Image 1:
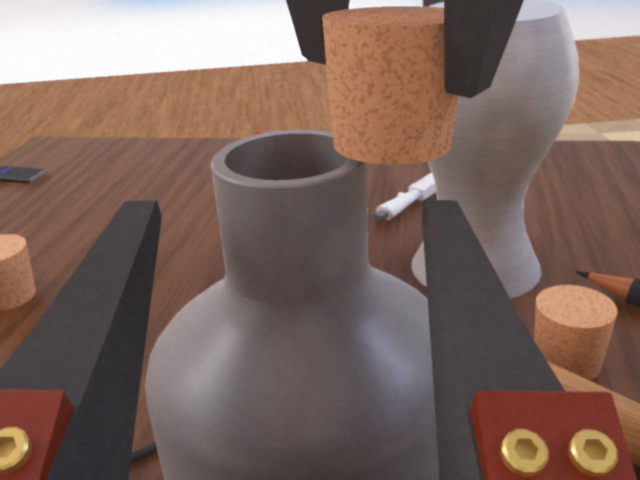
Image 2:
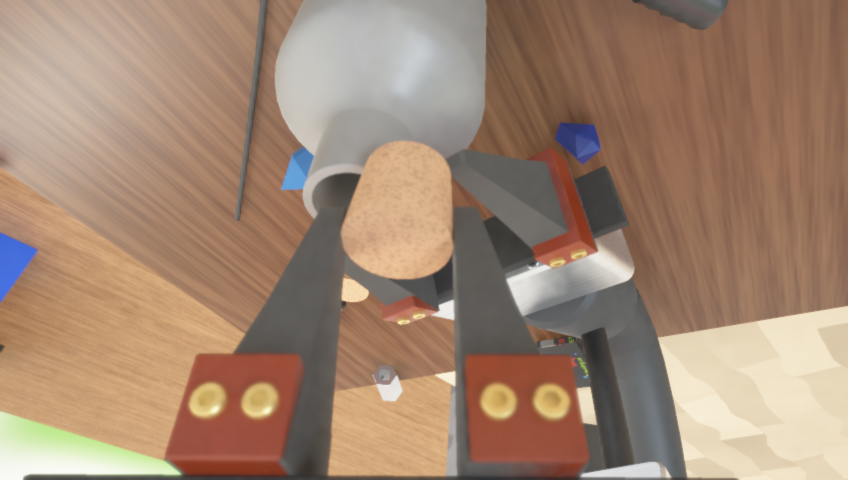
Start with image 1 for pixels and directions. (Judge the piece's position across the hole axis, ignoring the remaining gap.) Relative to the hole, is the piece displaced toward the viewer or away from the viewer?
Away from the viewer

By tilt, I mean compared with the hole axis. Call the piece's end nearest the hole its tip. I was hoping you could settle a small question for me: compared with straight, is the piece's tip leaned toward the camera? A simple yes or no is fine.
Yes

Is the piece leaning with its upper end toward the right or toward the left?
Its upper end is leaning toward the right.

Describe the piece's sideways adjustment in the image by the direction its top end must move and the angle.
Left, 2°

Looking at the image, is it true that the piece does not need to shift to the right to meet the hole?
Yes

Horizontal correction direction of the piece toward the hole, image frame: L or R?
L
